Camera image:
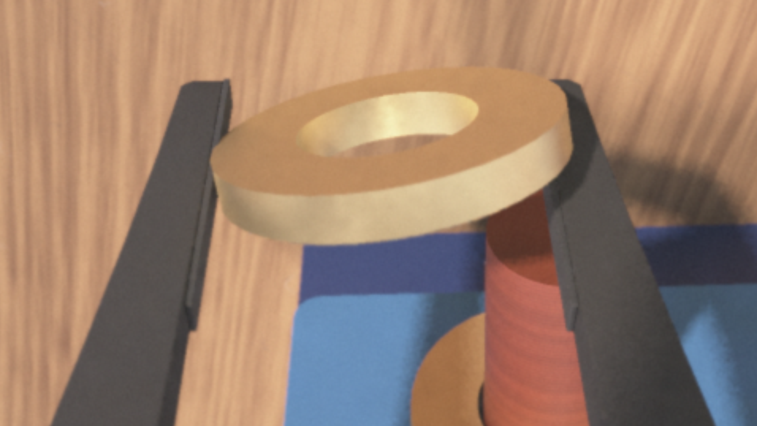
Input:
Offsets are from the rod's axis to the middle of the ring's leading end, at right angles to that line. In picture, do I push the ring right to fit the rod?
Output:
Yes
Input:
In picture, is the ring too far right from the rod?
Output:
No
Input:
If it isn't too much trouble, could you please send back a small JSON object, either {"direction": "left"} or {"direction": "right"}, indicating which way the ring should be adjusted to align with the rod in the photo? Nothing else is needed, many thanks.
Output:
{"direction": "right"}
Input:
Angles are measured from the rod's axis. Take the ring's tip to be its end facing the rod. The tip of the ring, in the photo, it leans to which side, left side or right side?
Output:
right
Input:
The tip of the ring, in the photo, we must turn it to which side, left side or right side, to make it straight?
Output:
left
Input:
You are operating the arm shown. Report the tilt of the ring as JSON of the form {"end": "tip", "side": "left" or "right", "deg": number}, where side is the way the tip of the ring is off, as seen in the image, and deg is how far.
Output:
{"end": "tip", "side": "right", "deg": 9}
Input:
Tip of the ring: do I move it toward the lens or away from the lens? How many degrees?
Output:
Away from the lens, 17°
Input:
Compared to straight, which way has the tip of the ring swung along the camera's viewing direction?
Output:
Toward the camera
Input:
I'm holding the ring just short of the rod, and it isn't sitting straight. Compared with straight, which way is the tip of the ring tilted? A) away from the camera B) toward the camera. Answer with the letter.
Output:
B
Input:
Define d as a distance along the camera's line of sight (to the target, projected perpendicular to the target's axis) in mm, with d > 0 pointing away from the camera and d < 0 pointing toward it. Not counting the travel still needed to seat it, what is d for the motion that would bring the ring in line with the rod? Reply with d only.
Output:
9.0
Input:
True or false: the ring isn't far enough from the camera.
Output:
True
